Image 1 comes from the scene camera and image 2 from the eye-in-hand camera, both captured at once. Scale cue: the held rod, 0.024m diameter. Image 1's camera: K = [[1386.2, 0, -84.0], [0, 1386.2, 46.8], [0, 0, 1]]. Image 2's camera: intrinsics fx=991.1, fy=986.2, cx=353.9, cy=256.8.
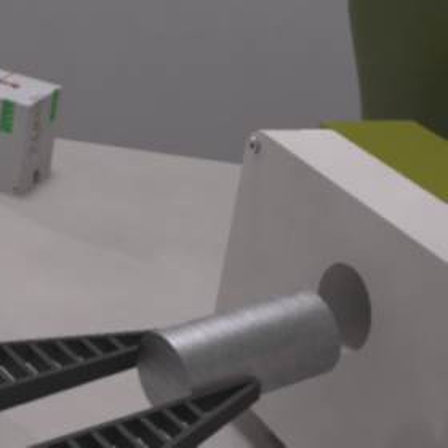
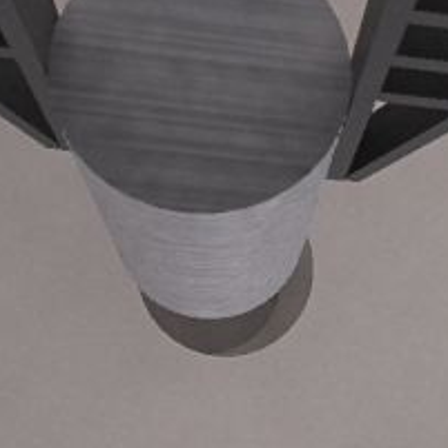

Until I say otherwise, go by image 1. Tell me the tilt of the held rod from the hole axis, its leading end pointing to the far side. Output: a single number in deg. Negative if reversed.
4

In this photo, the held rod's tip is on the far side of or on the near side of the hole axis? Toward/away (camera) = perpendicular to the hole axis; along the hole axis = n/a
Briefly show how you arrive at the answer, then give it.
Leading end at (310, 330), hole at (343, 307)
Gap along the axis ≈ 13.0 mm
Pushed straight in, it lands at (350, 328)
Its miss has a component of 4.0 px to the near side
Scale that way ≈ 2.13 px/mm
Offset = 4.0 / 2.13 = 1.9 mm
So: Near side

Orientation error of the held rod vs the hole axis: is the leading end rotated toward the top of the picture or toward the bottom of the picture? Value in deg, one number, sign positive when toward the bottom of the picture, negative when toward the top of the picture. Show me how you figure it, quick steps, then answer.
Leading end at (310, 330)
30 mm back along its center line: (223, 358)
If it were straight, that would be at (214, 337)
The difference has a component of 21.9 px toward the bottom of the picture
At about 3.82 px/mm, that's 21.9 / 3.82 = 5.7 mm
Its rear end leans asin(5.7 / 30) = 11° that way, so its leading end points toward the top of the picture
So: -11
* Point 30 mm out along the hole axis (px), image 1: (250, 313)
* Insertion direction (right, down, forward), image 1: [0.95, 0.01, 0.31]
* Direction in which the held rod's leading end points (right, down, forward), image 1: [0.89, -0.16, 0.42]
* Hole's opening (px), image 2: (227, 267)
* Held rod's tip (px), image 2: (211, 226)
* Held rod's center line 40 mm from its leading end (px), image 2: (205, 113)
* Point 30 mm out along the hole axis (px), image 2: (268, 249)
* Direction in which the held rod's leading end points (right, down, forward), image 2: [-0.13, 0.22, 0.97]
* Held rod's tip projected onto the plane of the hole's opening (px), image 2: (198, 236)
